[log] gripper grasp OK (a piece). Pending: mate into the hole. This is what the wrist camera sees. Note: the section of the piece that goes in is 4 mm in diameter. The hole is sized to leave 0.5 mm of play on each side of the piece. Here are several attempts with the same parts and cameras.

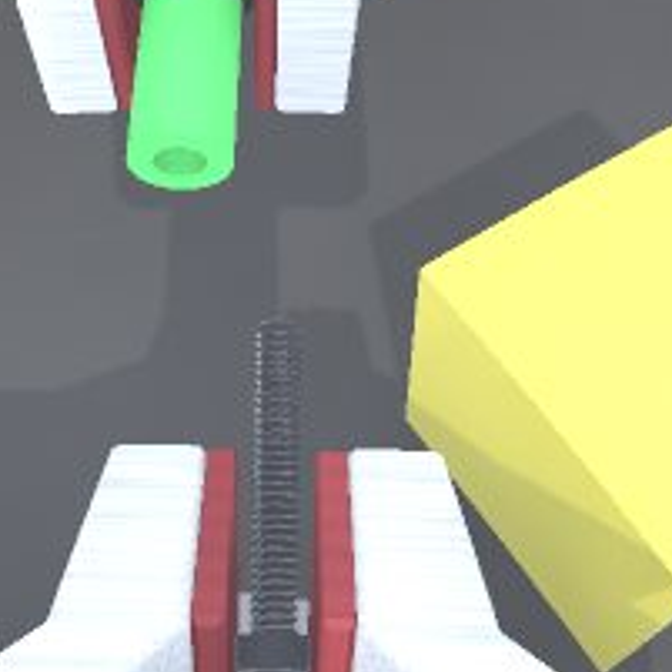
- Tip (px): (278, 328)
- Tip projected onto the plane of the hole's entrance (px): (282, 163)
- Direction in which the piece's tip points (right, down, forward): [0.01, -0.98, 0.22]

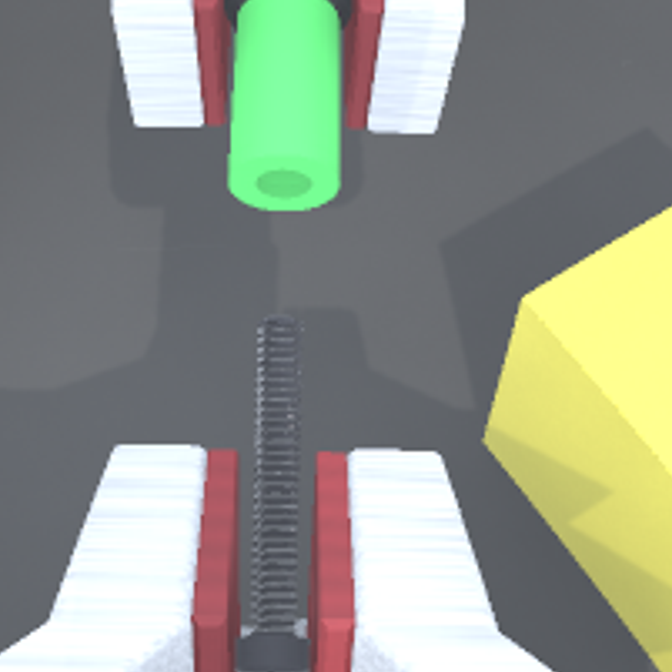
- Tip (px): (280, 324)
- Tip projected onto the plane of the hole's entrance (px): (283, 184)
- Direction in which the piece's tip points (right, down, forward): [0.02, -0.99, 0.17]

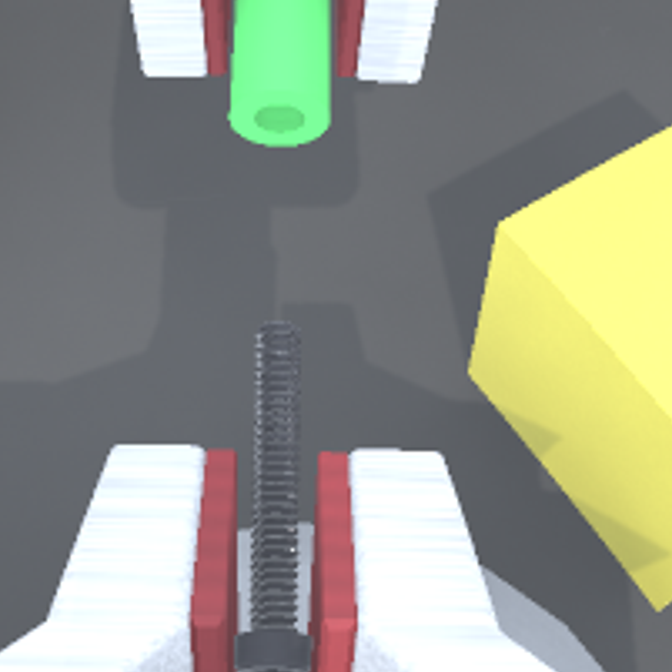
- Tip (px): (278, 330)
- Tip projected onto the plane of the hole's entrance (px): (284, 95)
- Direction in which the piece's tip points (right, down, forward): [0.01, -0.97, 0.24]

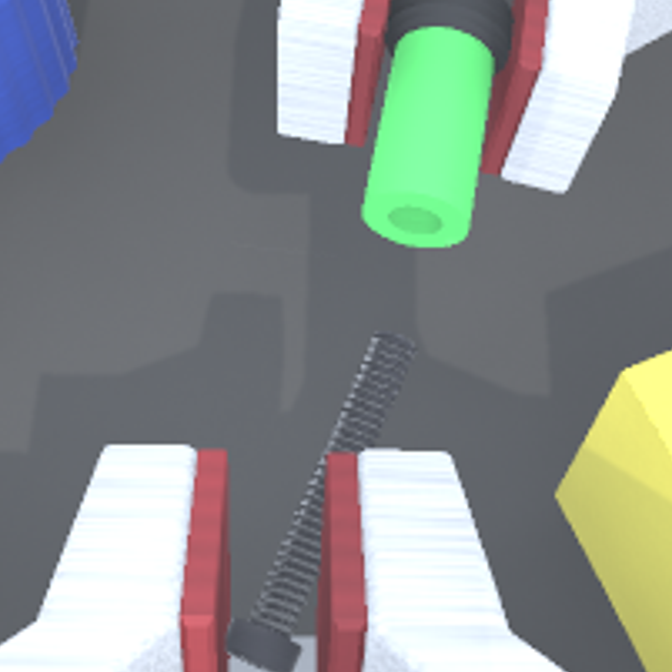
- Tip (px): (396, 341)
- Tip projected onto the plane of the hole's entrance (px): (421, 204)
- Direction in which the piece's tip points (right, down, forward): [0.40, -0.91, 0.14]

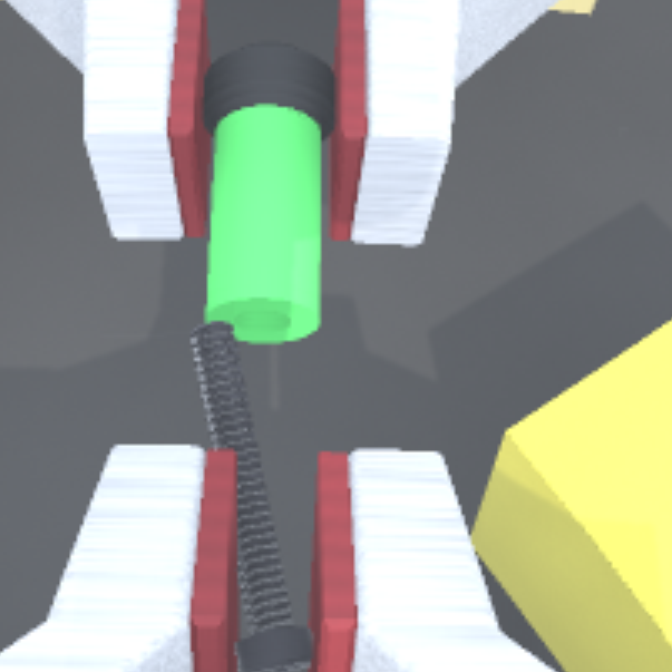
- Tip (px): (211, 330)
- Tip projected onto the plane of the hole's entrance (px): (212, 311)
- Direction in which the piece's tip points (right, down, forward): [-0.20, -0.96, 0.19]

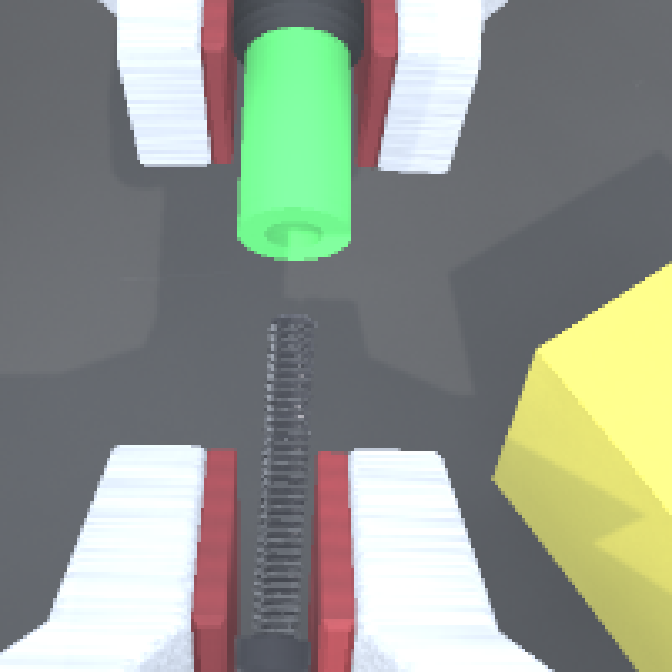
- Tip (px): (293, 321)
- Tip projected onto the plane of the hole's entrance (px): (294, 232)
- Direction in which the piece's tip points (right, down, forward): [0.06, -0.99, 0.13]

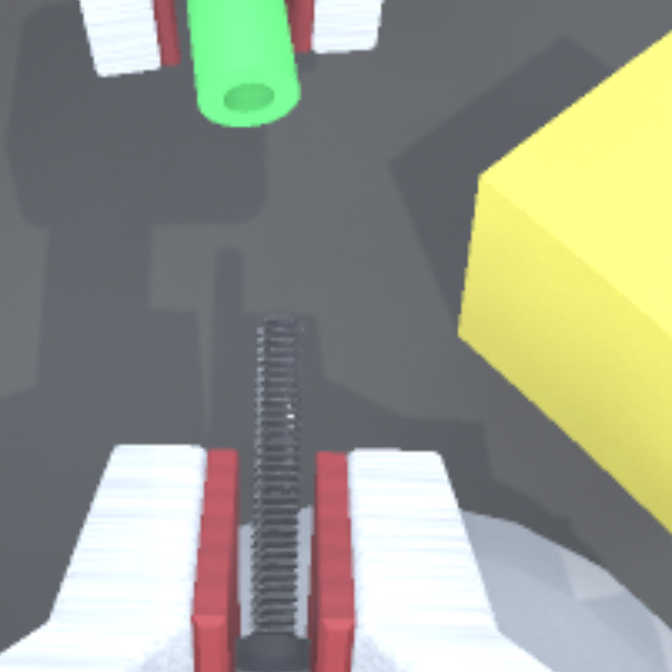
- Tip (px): (280, 324)
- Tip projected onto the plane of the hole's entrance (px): (246, 80)
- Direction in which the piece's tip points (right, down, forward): [0.02, -0.99, 0.17]

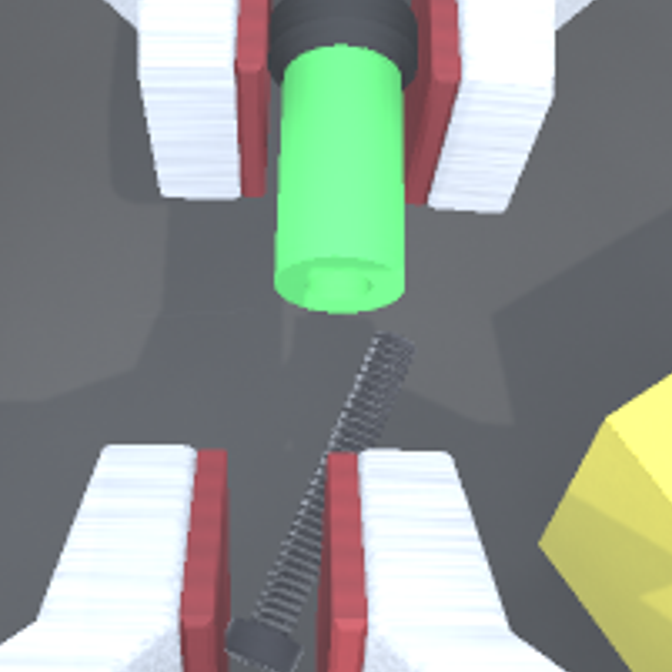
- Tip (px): (396, 342)
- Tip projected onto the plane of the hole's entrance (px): (396, 333)
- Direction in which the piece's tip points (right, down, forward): [0.40, -0.90, 0.15]
